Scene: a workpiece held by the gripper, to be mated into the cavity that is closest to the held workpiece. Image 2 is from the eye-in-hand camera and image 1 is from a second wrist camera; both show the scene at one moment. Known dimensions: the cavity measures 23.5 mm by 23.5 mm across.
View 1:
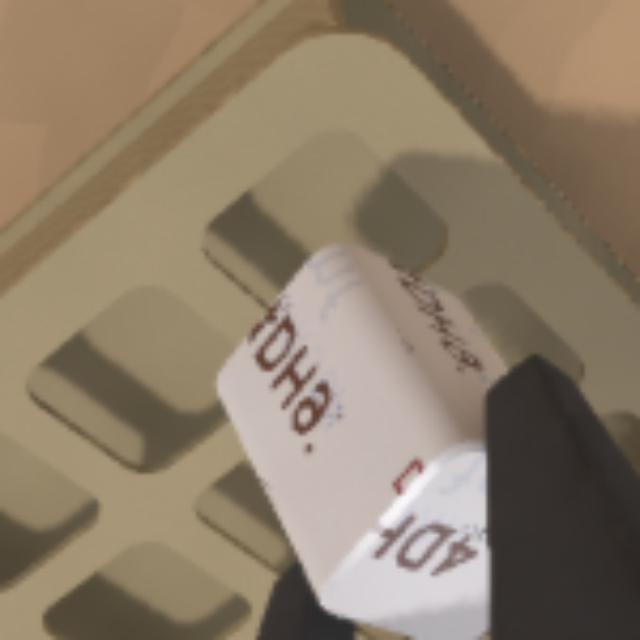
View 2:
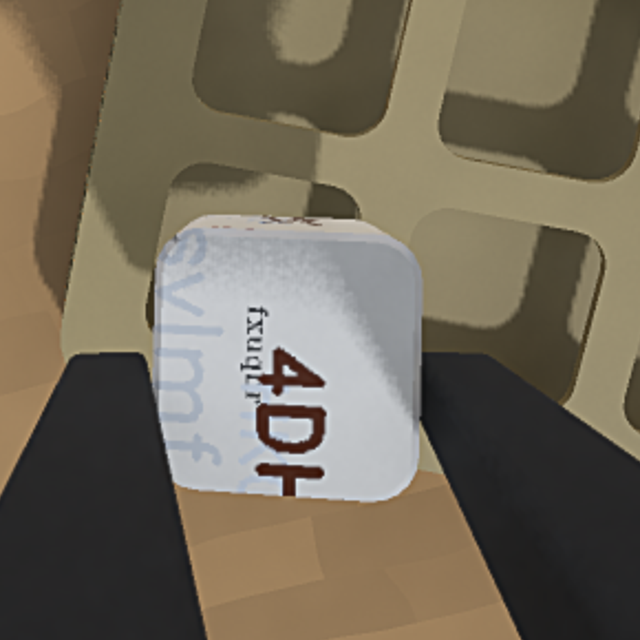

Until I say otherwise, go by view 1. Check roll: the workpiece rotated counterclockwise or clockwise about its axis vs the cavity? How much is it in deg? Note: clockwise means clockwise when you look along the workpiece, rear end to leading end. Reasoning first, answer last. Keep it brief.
Across its leading end, its midline runs from (281, 416) to (401, 272)
Matched to the cavity, that would run from (270, 410) to (412, 279)
So it's rolled about 10° counterclockwise
So: Counterclockwise, 10°
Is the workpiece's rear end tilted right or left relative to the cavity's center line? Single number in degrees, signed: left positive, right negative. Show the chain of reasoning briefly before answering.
Leading end at (340, 346)
30 mm back along its center line: (452, 534)
If it were straight, that would be at (384, 535)
The difference has a component of 66.4 px right
At about 10.47 px/mm, that's 66.4 / 10.47 = 6.3 mm
Its rear end leans asin(6.3 / 30) = 12° that way, so its leading end points left
So: -12
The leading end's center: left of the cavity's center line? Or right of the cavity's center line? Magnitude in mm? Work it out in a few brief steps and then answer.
Leading end at (340, 346), cavity at (327, 241)
Gap along the axis ≈ 19.6 mm
Pushed straight in, it lands at (317, 246)
Its miss has a component of 11.0 px left
Scale that way ≈ 8.46 px/mm
Offset = 11.0 / 8.46 = 1.3 mm
So: Left, 1.3 mm
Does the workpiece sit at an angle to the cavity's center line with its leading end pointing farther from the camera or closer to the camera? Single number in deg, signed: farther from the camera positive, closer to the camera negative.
-5
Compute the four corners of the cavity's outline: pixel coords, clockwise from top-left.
(185, 241), (338, 114), (463, 240), (317, 353)
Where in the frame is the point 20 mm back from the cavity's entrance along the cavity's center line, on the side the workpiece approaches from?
(351, 342)
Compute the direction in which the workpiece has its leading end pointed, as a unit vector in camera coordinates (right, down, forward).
[-0.38, -0.66, 0.65]
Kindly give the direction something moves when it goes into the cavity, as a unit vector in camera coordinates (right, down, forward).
[-0.16, -0.66, 0.74]
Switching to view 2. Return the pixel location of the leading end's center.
(280, 322)
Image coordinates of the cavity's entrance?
(251, 267)
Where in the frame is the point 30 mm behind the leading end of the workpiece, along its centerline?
(284, 359)
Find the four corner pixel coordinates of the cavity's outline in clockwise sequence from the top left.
(175, 156), (368, 192), (326, 375), (138, 339)
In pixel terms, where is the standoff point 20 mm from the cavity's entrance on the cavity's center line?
(269, 318)
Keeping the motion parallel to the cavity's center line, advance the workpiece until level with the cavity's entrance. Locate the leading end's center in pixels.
(262, 271)
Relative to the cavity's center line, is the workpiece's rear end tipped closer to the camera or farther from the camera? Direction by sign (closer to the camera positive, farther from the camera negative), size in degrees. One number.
13
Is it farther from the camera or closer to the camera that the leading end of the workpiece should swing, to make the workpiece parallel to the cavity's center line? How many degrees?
Closer, 13°
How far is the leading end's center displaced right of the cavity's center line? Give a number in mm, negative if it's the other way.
1.1
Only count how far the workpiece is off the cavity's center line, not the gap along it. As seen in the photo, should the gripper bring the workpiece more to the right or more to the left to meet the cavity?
It should bring it more to the left.
